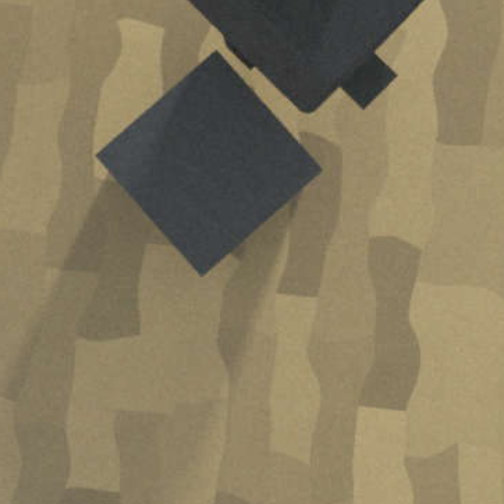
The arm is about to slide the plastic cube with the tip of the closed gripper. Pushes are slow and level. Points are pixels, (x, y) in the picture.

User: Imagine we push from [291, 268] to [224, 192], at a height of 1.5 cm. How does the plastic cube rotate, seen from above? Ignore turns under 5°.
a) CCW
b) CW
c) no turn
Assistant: c
